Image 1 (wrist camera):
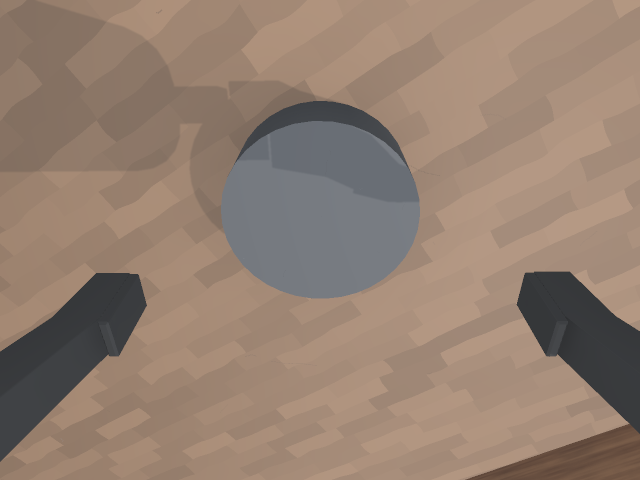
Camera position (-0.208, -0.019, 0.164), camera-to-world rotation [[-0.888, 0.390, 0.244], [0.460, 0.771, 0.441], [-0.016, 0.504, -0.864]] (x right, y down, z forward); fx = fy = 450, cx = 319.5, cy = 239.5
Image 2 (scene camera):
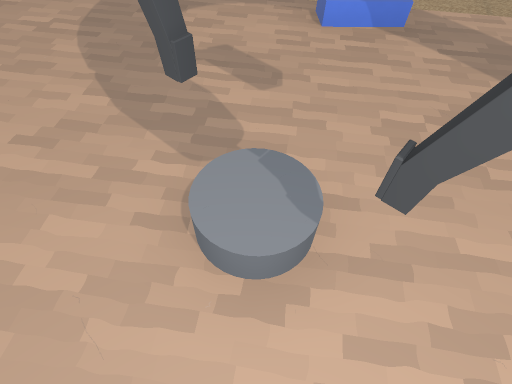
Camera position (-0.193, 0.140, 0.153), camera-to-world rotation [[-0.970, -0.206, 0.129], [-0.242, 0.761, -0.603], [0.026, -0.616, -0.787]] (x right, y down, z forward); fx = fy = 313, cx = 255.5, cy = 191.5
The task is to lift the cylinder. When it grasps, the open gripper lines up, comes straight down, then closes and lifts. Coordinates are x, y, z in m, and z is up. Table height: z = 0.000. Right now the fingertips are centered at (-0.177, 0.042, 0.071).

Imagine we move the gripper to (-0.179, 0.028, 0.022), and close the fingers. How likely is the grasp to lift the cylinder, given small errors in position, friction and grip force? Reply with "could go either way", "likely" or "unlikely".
likely

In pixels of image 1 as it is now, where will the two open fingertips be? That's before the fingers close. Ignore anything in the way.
(173, 169) and (461, 166)

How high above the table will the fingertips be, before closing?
0.022 m

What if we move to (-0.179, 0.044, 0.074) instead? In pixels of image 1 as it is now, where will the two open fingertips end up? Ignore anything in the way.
(148, 297) and (534, 296)
